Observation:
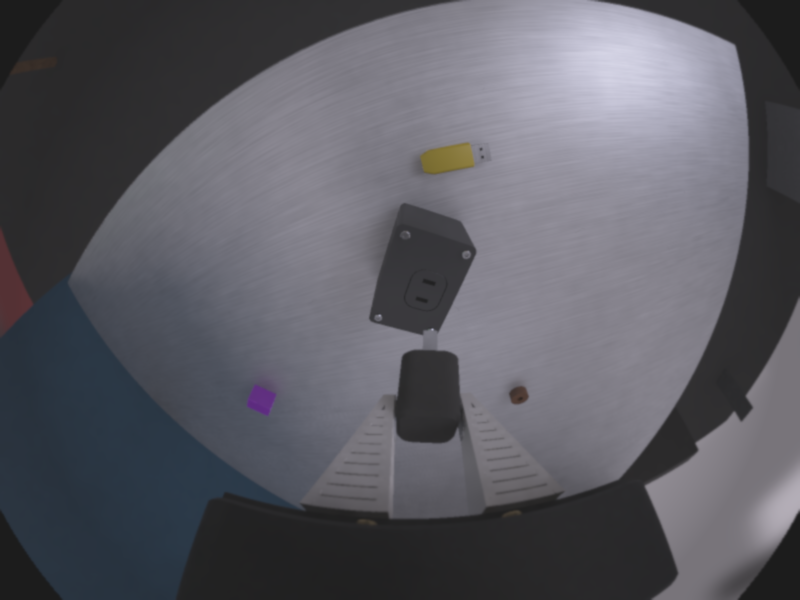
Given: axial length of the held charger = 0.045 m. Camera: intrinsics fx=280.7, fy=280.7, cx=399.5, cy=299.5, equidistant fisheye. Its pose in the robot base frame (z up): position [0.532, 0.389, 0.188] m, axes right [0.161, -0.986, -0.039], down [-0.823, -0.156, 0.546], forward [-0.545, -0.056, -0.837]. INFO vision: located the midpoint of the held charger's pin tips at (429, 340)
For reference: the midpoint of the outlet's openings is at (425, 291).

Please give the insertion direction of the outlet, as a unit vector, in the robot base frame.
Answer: [0.00, 0.00, -1.00]

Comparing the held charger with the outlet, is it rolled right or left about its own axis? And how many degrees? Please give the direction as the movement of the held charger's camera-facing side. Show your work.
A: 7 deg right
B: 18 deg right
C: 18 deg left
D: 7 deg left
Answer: Across its tip, its midline runs from (423, 340) to (436, 340)
Matched to the outlet, that would run from (423, 338) to (436, 341)
So it's rolled about 18° left
Answer: C

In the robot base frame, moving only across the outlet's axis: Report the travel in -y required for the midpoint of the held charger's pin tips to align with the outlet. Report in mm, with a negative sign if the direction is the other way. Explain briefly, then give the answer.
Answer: Move right ≈ -0.5 mm, along [0.27, -0.96, 0.00]
Move away from the camera ≈ -0.2 mm, along [-0.96, -0.27, 0.00]
y: -0.5 × -0.96 + -0.2 × -0.27 = 0.5 mm
Answer: -0.5

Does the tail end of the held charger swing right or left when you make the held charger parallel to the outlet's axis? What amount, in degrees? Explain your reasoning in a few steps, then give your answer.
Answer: Tip at (429, 340)
30 mm back along its center line: (428, 397)
If it were straight, that would be at (432, 391)
The difference has a component of 5.2 px left
At about 2.58 px/mm, that's 5.2 / 2.58 = 2.0 mm
Its tail end leans asin(2.0 / 30) = 4° that way, so its tip points right
Answer: 4 deg right

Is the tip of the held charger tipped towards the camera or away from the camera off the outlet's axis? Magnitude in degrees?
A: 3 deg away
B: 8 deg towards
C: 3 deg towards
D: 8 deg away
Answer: B

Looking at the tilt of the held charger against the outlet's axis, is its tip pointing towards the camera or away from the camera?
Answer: Towards

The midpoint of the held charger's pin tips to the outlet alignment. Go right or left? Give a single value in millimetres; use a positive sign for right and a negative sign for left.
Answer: -0.5
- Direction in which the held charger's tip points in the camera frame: [0.09, -0.66, 0.75]
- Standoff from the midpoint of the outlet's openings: 43.1 mm
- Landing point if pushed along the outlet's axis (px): (426, 291)
